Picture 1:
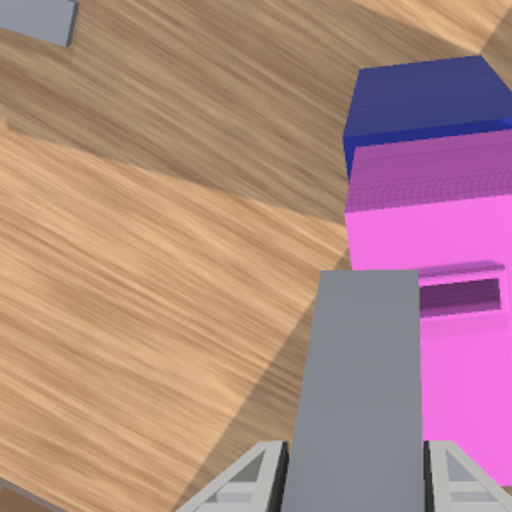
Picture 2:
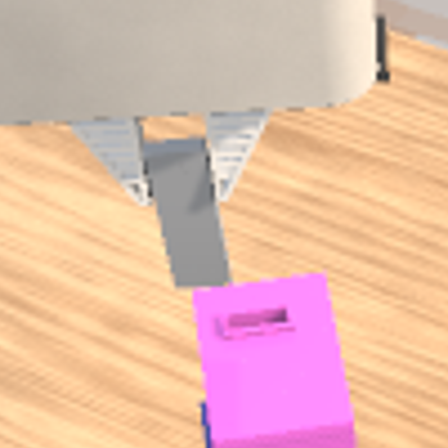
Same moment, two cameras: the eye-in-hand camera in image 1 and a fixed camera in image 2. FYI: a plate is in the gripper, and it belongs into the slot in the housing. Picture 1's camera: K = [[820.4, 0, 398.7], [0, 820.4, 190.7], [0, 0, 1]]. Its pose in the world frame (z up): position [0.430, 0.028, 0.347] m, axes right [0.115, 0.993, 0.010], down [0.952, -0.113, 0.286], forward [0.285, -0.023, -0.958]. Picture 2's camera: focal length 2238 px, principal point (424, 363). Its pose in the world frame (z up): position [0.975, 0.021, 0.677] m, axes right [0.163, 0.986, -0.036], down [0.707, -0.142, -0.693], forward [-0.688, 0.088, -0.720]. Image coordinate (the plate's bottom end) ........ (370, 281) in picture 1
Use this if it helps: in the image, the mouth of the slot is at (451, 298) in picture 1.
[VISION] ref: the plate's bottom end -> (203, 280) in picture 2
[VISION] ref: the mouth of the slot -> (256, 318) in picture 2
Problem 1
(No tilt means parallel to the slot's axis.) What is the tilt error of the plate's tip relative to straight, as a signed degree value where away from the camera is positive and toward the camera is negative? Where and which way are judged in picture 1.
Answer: -11°

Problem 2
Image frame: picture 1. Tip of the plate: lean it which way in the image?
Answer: Left

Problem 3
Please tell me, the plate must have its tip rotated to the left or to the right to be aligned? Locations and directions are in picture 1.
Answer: To the left.

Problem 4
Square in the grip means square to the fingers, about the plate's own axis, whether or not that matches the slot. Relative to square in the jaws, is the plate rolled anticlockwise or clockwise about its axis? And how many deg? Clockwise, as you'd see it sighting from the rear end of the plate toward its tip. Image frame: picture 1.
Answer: Anticlockwise, 2 deg

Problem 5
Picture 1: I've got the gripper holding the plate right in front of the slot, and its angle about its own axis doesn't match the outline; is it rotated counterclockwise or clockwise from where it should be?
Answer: It's rotated 5° clockwise from where it should be.

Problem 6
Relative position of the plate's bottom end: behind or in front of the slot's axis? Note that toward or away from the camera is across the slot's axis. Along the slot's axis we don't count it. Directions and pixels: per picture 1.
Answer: In front

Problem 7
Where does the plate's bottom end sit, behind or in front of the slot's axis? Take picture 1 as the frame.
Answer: In front
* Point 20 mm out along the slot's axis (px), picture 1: (460, 348)
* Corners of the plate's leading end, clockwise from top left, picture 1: (320, 270), (418, 268), (418, 292), (322, 294)
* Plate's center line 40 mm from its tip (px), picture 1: (358, 449)
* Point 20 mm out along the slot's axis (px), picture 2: (250, 270)
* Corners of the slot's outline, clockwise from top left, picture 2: (225, 315), (286, 306), (288, 321), (227, 330)
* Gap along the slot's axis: 9.5 mm
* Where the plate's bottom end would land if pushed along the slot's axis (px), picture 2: (206, 303)
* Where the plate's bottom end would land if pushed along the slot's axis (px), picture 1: (371, 261)
